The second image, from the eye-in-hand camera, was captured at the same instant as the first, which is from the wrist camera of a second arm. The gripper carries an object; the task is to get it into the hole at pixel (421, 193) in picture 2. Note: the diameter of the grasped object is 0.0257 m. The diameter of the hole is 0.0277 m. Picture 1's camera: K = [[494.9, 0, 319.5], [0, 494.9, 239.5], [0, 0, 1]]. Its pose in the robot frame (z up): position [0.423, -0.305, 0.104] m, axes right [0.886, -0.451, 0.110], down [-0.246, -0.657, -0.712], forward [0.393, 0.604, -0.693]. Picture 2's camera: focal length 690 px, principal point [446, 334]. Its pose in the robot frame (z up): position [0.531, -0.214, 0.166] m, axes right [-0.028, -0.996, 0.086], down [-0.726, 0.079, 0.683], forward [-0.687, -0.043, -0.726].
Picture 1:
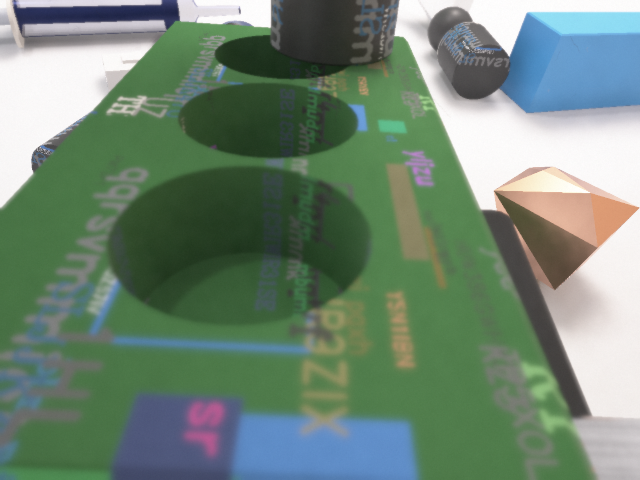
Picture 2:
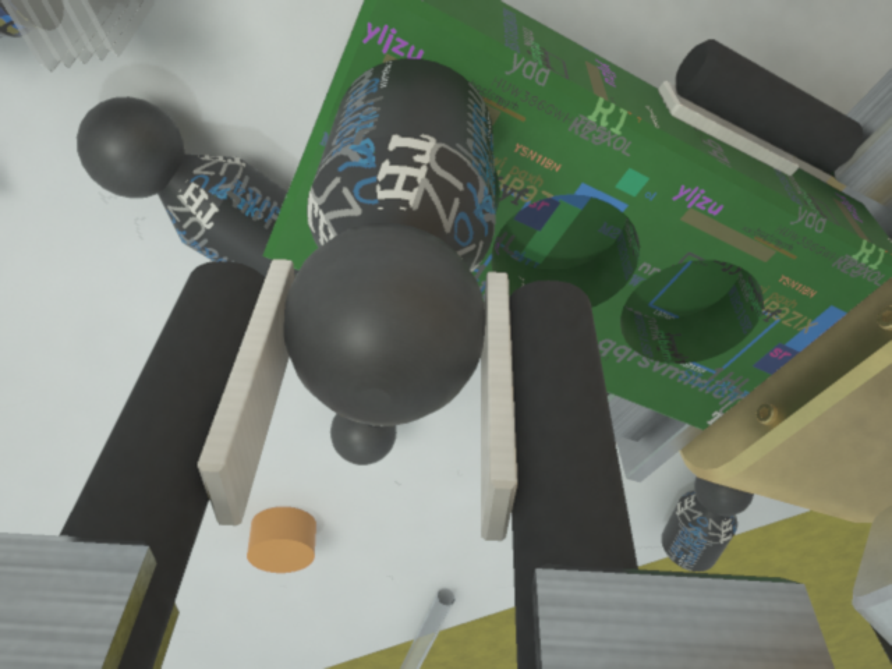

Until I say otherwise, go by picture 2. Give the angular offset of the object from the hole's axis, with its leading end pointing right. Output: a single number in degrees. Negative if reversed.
0
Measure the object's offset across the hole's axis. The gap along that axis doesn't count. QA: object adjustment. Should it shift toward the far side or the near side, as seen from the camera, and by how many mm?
Far side, 11.0 mm
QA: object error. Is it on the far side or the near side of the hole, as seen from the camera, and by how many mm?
Near side, 11.0 mm
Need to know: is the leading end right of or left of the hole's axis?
Left
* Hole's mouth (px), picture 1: [283, 54]
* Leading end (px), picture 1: [331, 46]
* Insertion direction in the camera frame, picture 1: [-0.06, 0.79, 0.61]
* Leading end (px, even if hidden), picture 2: [414, 135]
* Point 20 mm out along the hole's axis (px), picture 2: [413, 262]
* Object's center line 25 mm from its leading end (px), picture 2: [401, 220]
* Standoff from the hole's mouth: 0.0006 m
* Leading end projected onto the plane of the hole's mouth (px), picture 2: [414, 133]
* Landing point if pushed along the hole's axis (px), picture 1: [331, 49]
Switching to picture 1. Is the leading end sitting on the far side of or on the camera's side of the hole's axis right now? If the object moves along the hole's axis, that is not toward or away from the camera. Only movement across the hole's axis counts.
Far side
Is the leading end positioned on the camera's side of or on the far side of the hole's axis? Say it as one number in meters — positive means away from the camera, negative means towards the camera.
0.0056
